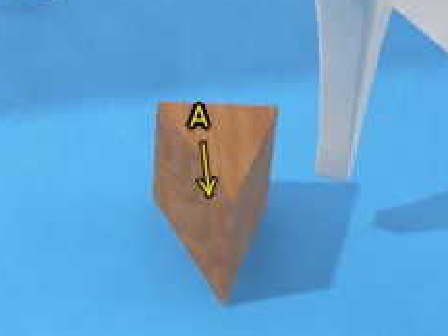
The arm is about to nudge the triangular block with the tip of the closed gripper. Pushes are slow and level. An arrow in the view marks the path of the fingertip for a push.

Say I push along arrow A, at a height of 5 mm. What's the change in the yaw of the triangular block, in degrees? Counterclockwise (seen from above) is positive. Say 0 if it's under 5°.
0
